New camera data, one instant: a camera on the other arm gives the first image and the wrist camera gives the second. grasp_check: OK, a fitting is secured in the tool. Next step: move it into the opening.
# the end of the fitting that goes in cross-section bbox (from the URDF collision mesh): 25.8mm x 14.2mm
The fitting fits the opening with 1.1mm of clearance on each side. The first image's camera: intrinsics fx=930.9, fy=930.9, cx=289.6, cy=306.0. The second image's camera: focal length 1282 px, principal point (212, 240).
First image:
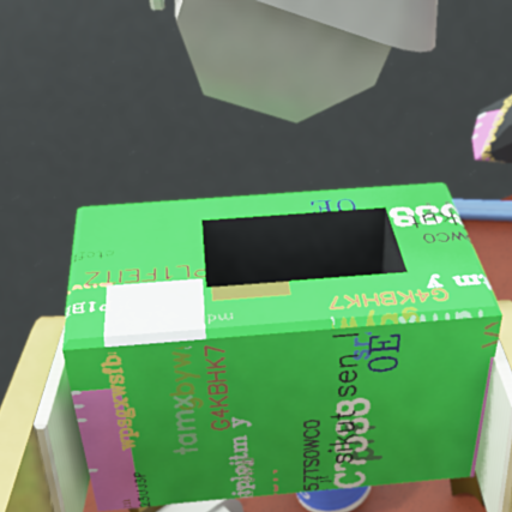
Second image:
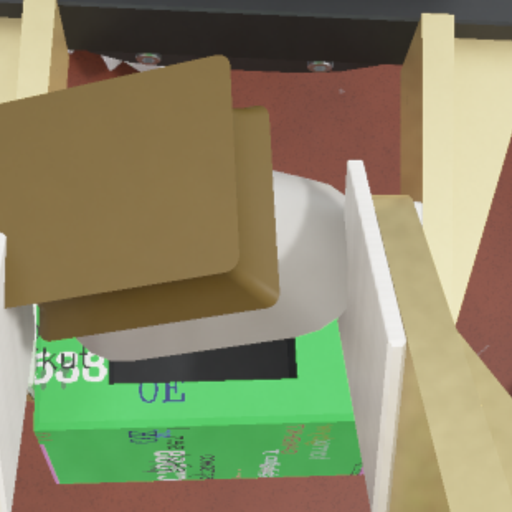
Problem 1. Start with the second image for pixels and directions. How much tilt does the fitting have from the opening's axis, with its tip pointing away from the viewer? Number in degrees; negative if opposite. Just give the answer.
5
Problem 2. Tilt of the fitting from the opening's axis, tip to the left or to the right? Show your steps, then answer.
Tip at (250, 305)
30 mm back along its center line: (162, 231)
If it were straight, that would be at (260, 207)
The difference has a component of 97.0 px to the left
At about 8.87 px/mm, that's 97.0 / 8.87 = 10.9 mm
Its tail end leans asin(10.9 / 30) = 21° that way, so its tip points to the right
Answer: right
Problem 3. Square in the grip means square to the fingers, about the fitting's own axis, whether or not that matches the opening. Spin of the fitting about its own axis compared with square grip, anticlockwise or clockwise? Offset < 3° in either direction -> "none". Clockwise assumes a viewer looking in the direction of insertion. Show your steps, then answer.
Across its tip, its midline runs from (205, 312) to (296, 298)
Square in the fingers, that would run from (205, 311) to (296, 298)
So it's rolled about 1° anticlockwise
Answer: none
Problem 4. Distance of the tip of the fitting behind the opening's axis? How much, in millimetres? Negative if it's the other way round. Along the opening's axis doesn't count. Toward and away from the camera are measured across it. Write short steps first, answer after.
The second image: tip at (250, 305), opening at (201, 329)
The first image: tip at (248, 97), opening at (300, 245)
Let g be the gap along the axis, d the offset away from the second image's camera, and s the offset to the right in the second image
s ≈ 6.7 mm
In the second image it looks 3.3 mm out along the axis: 0.35 g + 0.94 d - 0.05 s = 3.3
In the first image it looks 19.6 mm out along the axis: 0.81 g - 0.59 d - 0.02 s = 19.6
Solving: g = 21.4 mm, d = -4.1 mm
Answer: -4.1
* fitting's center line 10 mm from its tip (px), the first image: (274, 27)
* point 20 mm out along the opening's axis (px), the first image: (300, 120)
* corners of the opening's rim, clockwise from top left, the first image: (201, 219), (385, 206), (408, 272), (205, 287)
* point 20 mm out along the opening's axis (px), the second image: (201, 278)
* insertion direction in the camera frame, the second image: [-0.01, 0.41, 0.91]
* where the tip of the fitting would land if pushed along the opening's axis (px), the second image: (245, 357)
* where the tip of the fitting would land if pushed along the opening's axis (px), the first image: (254, 229)
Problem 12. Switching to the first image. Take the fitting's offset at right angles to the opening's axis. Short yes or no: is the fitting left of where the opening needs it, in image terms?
Yes
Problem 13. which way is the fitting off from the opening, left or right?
left
